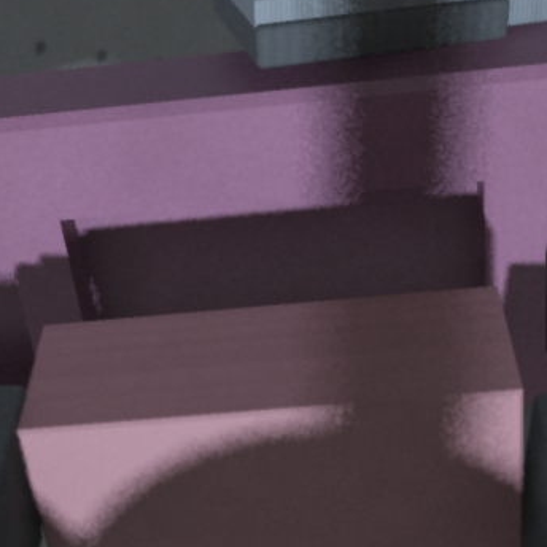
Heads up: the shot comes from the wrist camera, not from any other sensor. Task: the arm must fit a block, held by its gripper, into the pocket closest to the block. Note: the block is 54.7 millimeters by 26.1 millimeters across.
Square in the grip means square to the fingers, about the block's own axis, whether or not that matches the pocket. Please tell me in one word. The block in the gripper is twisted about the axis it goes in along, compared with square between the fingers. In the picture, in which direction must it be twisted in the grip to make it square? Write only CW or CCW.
CW
